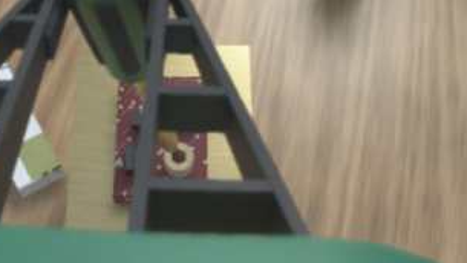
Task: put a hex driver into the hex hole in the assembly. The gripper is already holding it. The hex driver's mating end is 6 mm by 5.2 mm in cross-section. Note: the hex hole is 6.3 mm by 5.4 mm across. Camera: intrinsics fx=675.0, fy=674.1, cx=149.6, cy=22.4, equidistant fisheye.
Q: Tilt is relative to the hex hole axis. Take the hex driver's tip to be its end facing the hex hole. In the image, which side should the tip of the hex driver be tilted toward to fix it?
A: Left

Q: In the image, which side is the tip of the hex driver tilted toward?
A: Right

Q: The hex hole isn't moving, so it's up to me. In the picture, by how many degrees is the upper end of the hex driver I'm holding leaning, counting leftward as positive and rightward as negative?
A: 5.7°

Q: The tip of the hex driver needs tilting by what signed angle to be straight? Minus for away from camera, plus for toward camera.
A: +4.3°

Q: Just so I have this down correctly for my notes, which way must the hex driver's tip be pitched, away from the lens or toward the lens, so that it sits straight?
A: Toward

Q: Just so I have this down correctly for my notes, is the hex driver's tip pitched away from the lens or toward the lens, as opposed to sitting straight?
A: Away

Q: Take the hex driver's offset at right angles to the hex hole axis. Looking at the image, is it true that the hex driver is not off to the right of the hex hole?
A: Yes
